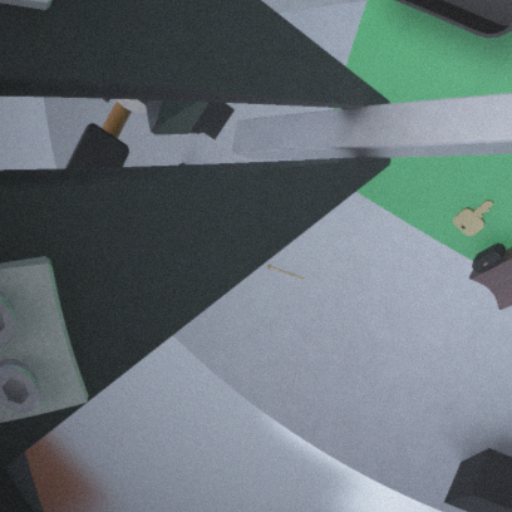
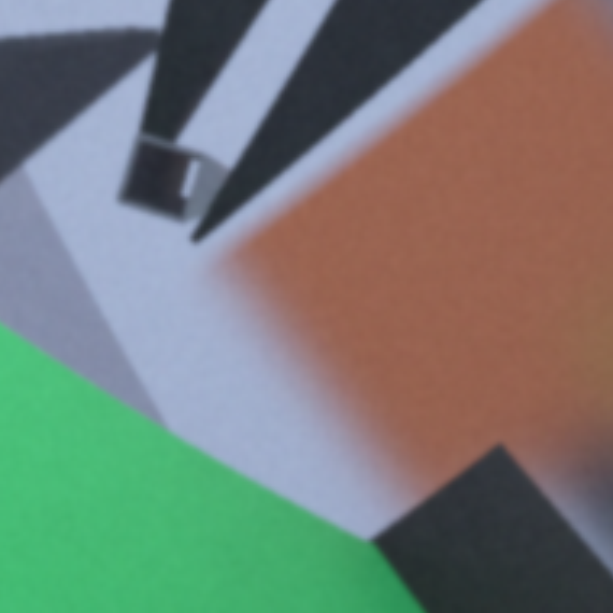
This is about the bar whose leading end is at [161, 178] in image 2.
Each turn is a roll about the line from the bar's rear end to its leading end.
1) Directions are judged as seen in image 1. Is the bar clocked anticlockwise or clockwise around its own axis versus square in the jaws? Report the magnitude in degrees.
Clockwise, 17°
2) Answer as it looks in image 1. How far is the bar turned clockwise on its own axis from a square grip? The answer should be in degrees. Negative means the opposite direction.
17
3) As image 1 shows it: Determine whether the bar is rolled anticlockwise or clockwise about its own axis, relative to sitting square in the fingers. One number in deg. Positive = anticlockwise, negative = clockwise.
-17
